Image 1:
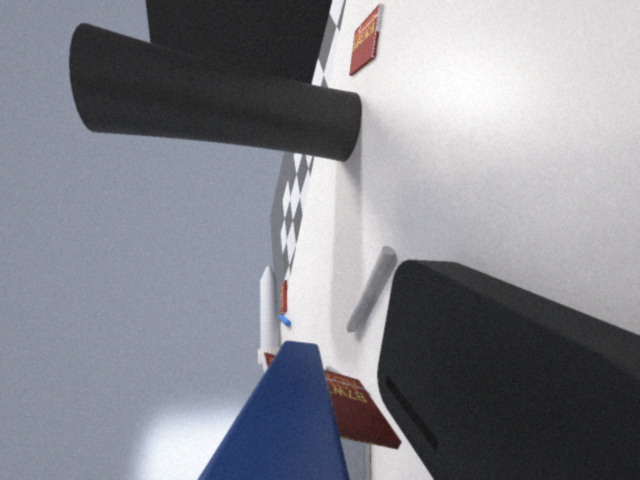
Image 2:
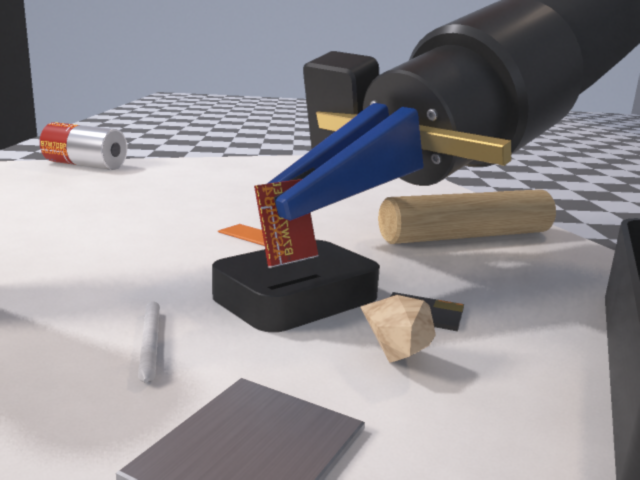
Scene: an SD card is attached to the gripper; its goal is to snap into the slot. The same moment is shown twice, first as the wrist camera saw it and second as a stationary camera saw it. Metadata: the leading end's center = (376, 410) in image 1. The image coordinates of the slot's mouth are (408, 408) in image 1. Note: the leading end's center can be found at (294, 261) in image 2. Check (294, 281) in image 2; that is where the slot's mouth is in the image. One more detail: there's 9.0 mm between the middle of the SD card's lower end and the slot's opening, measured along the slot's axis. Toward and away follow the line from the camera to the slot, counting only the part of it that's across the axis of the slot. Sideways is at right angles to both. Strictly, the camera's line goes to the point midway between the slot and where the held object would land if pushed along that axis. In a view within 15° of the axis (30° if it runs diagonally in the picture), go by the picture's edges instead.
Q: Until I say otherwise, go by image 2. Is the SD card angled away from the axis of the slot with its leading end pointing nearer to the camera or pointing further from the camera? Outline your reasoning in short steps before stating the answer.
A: If it were straight, the SD card would be seen about 69° from end-on
It's seen about 86° from end-on
Its tail end leans 86 - 69 = 17° further from the camera, so its leading end points nearer to the camera
Final answer: Nearer
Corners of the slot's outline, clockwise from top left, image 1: (387, 374), (438, 440), (436, 452), (385, 384)
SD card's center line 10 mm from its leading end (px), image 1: (346, 402)
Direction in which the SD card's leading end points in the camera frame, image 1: [0.85, 0.39, 0.35]
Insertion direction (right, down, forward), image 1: [0.95, 0.06, 0.30]
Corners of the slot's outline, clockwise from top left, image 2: (266, 287), (316, 274), (321, 276), (271, 289)
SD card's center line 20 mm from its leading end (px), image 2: (285, 212)
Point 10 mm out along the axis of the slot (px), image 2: (295, 258)
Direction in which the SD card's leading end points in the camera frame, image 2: [0.17, 0.98, 0.05]
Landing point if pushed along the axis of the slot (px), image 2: (293, 282)
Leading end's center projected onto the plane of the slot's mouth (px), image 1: (405, 406)
